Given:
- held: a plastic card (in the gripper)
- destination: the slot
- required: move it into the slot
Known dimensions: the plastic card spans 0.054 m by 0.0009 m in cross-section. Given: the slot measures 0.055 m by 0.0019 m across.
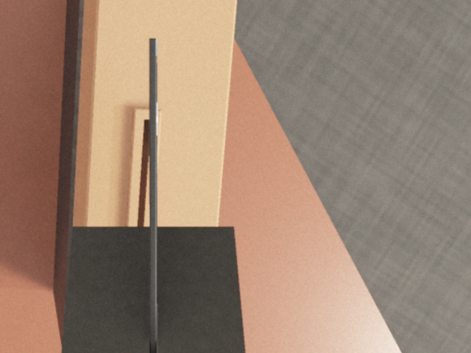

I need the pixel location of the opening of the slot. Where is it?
(140, 225)

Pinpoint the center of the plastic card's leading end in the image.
(155, 201)

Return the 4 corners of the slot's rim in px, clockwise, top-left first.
(143, 121), (151, 121), (137, 324), (130, 324)

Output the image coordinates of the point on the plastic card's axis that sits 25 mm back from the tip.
(154, 213)

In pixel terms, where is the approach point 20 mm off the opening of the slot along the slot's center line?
(151, 236)

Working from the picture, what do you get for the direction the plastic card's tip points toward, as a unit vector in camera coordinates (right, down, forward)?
[0.01, -0.18, 0.98]

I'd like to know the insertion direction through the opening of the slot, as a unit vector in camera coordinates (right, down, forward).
[-0.14, -0.21, 0.97]

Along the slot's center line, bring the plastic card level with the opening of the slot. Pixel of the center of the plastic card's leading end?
(133, 183)

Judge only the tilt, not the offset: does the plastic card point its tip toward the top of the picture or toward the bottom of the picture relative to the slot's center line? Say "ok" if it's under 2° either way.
ok

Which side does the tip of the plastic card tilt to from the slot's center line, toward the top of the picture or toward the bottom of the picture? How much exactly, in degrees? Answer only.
1° down

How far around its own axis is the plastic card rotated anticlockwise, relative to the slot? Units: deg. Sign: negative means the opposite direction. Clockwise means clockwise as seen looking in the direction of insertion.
4

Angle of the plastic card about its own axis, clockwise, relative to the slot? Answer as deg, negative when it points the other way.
-4

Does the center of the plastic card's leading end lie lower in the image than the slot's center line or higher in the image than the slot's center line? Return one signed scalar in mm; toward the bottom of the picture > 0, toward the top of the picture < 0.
-11.0

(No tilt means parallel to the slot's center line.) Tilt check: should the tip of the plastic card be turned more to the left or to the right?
left

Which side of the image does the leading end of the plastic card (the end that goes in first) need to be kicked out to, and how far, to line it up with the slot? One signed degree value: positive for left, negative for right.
9°

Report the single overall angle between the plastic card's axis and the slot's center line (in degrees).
9
